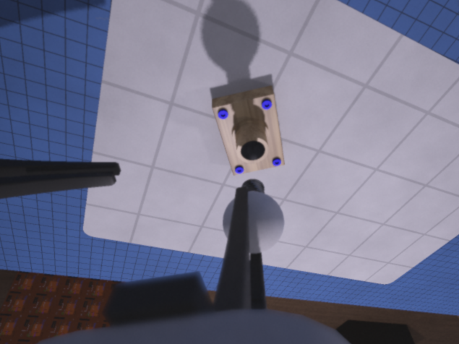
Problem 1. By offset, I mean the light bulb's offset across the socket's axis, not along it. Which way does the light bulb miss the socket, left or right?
left

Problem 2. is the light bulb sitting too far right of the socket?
no

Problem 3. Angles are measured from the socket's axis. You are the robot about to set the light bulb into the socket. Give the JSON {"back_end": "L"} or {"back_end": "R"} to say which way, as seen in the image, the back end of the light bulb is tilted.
{"back_end": "L"}

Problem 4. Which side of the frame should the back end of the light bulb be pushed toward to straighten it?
Right

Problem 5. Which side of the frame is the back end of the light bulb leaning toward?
Left

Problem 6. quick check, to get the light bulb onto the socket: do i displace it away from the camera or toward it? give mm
toward the camera, 7.8 mm

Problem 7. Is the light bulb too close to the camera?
No.

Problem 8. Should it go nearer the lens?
Yes

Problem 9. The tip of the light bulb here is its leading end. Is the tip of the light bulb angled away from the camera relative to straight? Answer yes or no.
yes

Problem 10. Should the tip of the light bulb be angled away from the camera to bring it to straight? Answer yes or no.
no
